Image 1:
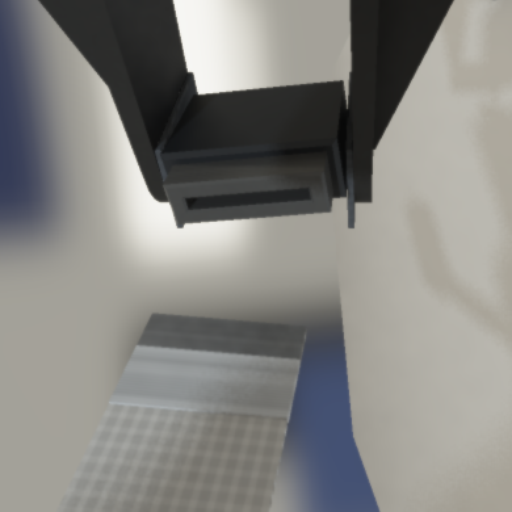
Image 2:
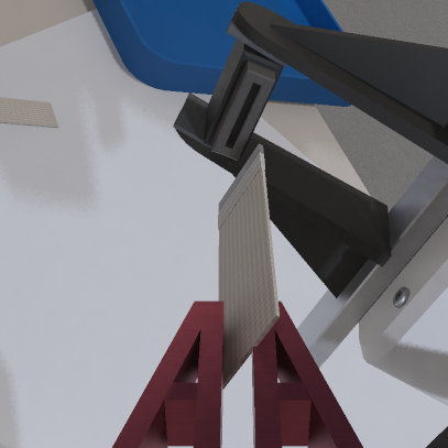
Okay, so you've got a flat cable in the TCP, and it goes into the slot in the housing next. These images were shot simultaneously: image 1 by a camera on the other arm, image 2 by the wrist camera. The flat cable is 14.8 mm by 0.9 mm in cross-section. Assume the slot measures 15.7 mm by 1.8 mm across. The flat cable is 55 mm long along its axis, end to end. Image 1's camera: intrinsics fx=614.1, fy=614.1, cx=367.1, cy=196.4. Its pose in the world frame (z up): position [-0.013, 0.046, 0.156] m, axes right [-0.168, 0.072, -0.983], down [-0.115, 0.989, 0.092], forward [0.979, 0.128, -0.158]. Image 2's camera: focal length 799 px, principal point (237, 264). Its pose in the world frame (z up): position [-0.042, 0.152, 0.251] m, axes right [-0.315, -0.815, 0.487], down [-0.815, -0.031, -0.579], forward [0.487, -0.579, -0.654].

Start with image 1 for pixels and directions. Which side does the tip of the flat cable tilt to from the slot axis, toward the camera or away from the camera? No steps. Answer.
Toward
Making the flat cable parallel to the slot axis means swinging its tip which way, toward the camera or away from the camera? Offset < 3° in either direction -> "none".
none
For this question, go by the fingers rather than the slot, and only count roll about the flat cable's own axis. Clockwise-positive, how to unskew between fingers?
-31.4°
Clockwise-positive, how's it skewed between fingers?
+31.4°
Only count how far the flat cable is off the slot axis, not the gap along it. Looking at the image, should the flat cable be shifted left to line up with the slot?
Yes
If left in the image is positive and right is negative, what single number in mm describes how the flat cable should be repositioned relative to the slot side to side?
+1.8 mm
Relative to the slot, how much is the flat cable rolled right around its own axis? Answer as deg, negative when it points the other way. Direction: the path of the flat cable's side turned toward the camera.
8.8
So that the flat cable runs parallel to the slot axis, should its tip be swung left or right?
Left
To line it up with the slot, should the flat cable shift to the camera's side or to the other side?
the other side
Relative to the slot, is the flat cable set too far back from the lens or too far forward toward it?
Too far forward toward the lens, 1.2 mm.
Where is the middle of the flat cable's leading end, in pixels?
(229, 322)
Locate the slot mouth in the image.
(247, 200)
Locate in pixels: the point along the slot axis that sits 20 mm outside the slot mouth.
(211, 317)
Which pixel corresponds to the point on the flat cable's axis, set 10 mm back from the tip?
(198, 413)
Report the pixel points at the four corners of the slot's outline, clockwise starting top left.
(184, 199), (308, 189), (310, 201), (188, 211)
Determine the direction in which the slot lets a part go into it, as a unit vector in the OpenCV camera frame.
[0.01, -0.57, 0.82]
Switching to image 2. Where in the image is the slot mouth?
(242, 117)
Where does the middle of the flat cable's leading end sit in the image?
(240, 175)
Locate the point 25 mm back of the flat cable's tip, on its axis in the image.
(243, 242)
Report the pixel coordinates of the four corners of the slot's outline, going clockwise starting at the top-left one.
(253, 83), (261, 86), (232, 149), (224, 146)
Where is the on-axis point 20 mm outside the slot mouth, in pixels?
(242, 162)
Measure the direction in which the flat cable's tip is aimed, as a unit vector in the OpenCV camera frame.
[-0.02, -0.53, 0.85]
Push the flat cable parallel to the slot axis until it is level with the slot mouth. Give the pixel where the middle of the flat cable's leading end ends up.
(240, 126)
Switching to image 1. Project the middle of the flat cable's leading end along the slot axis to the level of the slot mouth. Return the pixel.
(263, 196)
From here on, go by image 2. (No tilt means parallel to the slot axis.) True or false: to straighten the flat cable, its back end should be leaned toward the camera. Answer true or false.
false
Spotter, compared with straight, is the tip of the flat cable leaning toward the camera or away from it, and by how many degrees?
Away from the camera, 3.4°
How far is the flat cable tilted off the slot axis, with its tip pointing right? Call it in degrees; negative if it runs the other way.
-1.0
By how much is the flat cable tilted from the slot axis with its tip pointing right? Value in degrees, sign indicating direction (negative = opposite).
-1.0
